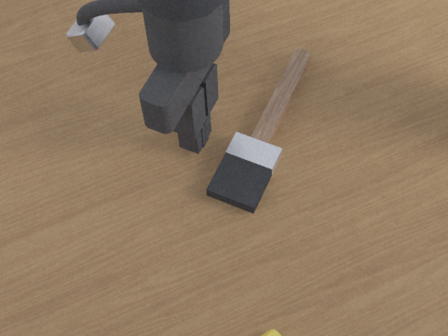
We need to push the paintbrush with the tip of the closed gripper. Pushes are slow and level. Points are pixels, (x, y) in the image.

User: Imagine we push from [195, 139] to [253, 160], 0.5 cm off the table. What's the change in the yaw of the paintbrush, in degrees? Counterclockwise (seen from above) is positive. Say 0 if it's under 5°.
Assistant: 18
